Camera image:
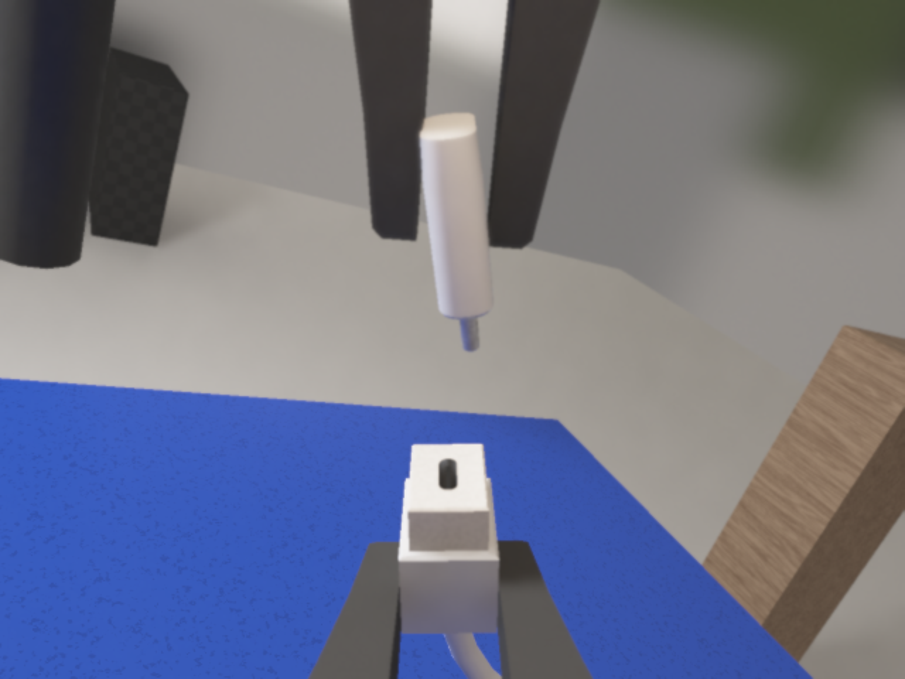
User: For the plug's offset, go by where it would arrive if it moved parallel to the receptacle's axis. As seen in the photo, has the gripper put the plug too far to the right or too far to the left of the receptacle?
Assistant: It has put it too far to the right.
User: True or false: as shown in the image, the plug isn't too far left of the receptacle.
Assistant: True
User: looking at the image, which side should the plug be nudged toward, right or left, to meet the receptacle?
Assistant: left
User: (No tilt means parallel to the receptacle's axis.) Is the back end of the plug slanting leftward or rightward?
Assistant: It slants leftward.
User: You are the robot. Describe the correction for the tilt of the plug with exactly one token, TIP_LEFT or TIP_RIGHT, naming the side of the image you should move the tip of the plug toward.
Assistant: TIP_LEFT
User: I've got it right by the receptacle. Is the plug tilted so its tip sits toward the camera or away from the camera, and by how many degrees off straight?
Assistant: Tip away from the camera, 6°
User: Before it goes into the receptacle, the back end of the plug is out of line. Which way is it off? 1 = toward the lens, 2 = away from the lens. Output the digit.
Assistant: 1
